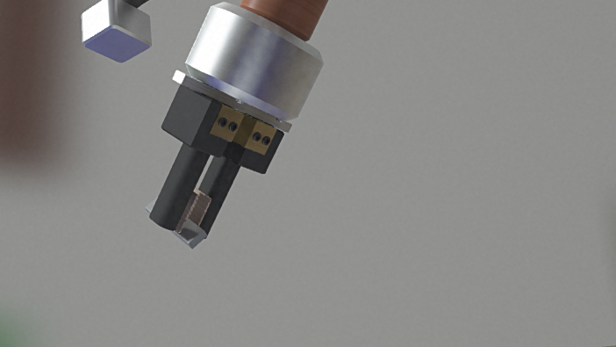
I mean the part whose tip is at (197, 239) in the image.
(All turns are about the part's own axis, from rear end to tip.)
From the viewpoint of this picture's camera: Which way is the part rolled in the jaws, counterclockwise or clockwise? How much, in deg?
Clockwise, 31 degrees

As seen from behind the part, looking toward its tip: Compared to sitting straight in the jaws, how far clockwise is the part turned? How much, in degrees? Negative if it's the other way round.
-31

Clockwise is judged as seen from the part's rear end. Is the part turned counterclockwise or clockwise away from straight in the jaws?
Counterclockwise
